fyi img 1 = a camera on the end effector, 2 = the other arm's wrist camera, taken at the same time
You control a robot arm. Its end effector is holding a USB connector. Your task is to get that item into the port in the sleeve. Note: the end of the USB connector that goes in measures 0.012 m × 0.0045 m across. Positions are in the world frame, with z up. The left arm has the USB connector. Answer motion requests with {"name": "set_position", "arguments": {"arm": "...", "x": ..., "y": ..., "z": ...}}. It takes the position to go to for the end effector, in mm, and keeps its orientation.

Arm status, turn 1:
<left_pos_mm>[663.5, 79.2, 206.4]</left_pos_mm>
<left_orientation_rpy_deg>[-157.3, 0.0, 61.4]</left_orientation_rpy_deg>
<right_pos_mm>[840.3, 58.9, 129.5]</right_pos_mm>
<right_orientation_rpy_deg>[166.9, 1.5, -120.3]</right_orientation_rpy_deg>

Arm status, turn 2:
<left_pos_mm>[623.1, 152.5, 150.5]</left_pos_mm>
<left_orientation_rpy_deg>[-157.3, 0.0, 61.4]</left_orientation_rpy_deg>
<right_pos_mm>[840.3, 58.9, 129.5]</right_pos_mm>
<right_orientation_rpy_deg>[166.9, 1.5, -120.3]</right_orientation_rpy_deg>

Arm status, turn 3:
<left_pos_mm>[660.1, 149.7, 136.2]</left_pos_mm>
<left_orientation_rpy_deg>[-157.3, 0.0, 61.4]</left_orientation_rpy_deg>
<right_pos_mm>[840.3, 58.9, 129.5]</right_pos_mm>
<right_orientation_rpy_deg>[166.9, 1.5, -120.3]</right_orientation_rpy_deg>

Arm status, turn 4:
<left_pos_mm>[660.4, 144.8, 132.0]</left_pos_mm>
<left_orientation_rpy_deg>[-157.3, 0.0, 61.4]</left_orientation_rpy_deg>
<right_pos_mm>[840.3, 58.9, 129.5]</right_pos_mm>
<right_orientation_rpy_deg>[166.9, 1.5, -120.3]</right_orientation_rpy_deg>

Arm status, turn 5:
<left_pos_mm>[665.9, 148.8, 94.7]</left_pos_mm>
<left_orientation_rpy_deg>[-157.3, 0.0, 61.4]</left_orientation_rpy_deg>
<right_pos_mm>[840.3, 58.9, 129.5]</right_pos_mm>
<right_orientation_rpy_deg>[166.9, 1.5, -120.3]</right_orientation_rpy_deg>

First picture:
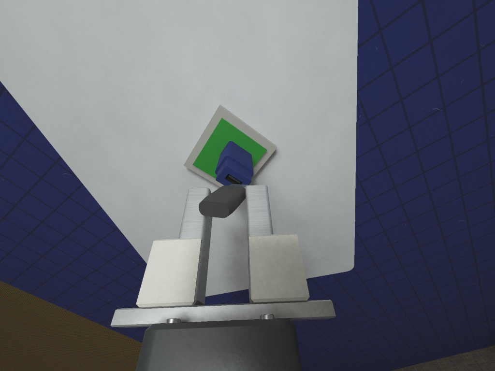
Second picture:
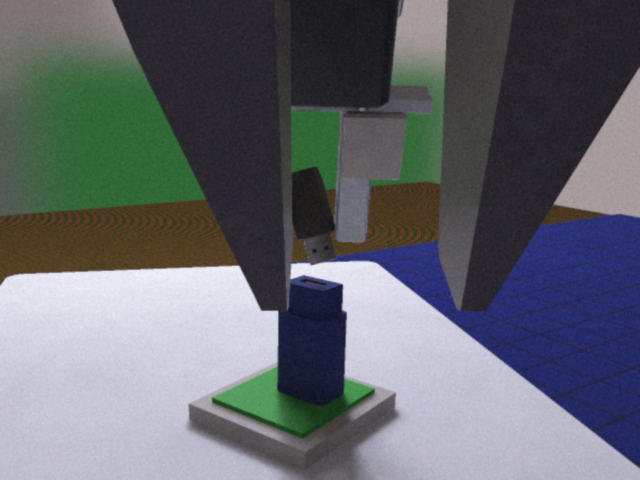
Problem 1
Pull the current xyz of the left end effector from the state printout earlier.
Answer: [665.9, 148.8, 94.7]
